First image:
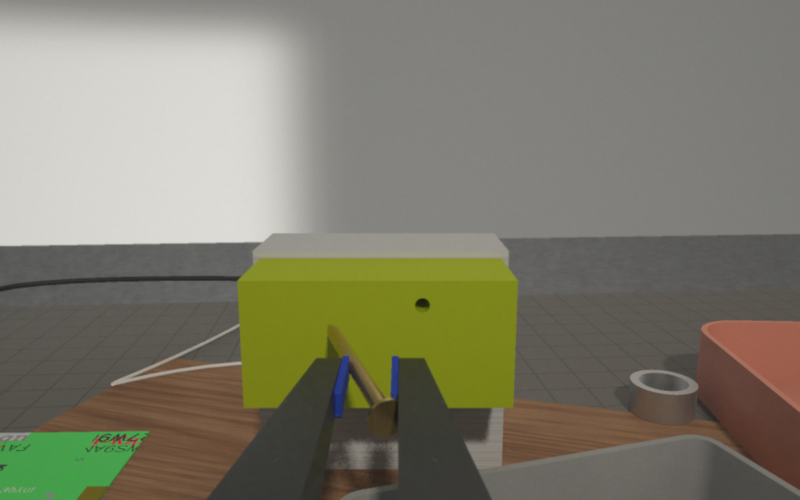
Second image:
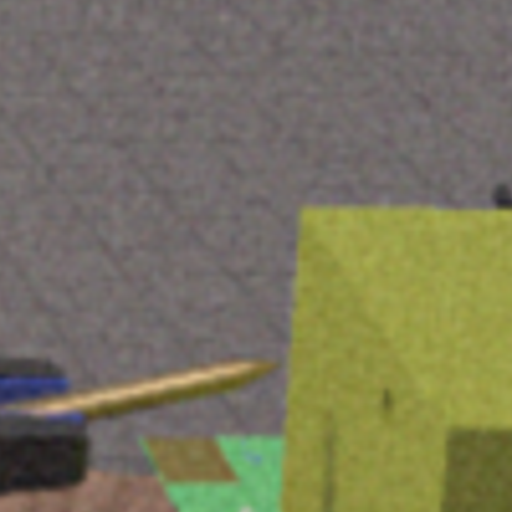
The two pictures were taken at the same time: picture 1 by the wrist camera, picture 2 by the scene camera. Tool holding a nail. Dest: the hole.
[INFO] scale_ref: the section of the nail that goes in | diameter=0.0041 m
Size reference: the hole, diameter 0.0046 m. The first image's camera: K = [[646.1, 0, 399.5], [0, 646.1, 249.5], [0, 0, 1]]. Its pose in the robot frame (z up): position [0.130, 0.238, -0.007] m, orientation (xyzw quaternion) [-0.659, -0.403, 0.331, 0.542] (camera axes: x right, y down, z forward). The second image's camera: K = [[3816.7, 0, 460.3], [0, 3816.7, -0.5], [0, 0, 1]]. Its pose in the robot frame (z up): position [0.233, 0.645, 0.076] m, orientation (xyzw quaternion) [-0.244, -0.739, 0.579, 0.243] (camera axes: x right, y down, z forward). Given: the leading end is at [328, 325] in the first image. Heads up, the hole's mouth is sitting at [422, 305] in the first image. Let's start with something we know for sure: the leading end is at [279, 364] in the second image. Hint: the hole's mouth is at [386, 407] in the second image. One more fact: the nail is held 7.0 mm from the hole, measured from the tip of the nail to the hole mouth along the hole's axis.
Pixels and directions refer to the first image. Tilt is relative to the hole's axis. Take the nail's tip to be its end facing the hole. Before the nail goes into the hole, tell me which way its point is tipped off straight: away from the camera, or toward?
Toward
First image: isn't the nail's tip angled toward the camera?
yes
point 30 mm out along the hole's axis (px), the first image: [426, 337]
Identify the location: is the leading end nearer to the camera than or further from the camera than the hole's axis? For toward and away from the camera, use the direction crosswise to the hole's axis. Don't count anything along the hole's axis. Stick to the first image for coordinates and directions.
further
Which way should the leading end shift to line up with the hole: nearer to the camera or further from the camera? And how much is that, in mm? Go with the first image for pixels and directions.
7.4 mm nearer
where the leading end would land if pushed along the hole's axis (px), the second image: [336, 364]
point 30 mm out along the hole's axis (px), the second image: [124, 407]
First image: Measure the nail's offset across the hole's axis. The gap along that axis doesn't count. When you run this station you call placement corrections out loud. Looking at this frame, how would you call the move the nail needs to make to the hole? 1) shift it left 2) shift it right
2
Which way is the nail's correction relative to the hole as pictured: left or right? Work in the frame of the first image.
Right
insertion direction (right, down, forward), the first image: [0.00, -0.19, 0.98]
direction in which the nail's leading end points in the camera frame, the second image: [0.84, -0.14, 0.52]
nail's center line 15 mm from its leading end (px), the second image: [169, 387]
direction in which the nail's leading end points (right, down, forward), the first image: [-0.33, -0.27, 0.90]
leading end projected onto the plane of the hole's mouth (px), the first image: [331, 317]
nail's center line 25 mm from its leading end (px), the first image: [351, 361]
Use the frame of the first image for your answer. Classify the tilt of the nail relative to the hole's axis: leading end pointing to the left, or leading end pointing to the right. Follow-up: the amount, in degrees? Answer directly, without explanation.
20.1° left
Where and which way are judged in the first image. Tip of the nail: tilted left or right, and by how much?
Left by 20.1°
